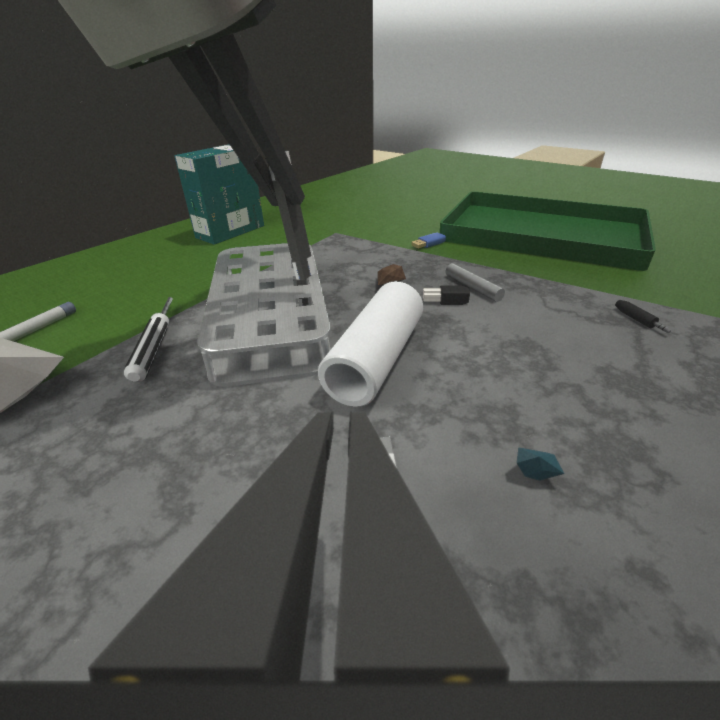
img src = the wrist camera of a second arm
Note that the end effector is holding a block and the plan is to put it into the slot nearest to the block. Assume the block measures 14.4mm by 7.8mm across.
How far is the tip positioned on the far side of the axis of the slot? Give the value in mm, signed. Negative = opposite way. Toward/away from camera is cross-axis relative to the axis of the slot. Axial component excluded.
5.3
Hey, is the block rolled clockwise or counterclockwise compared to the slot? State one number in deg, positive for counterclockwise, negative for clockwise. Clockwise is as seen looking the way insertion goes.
-37.8
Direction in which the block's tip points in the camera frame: [0.16, 0.86, 0.48]
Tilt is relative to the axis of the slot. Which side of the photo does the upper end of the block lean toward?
The left.
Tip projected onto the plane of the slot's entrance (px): (308, 296)
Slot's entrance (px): (303, 299)
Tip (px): (306, 276)
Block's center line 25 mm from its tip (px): (298, 244)
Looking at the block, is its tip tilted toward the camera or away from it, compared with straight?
toward
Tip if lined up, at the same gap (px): (301, 279)
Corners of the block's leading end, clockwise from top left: (296, 279), (307, 272), (315, 273), (304, 280)
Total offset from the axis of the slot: 6.3 mm
